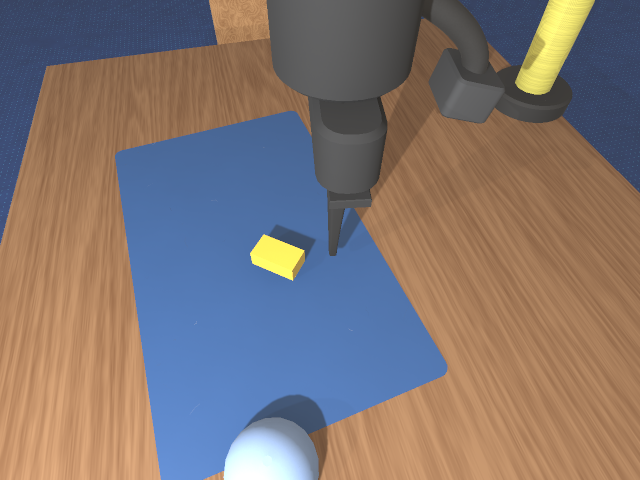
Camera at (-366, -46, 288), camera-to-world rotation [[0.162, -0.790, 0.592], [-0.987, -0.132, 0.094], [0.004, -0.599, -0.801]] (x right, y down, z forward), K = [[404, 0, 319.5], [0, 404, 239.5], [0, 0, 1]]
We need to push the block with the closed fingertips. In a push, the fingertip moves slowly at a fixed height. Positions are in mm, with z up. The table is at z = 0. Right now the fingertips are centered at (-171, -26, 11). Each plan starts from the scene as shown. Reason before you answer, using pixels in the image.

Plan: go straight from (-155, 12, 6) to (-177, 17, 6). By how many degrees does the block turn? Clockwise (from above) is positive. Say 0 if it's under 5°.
Center of mass: (278, 257)
Path: (292, 234) to (280, 253)
The line of the push goes through the center of mass.
That leaves almost no lever to turn it.
Answer: 0

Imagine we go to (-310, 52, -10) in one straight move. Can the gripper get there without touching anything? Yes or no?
Path of the gripper's tip: (332, 251) to (191, 415)
Height above the table: 11 mm to -10 mm
After 85 mm, a finger hits the table at (268, 331).
Answer: No
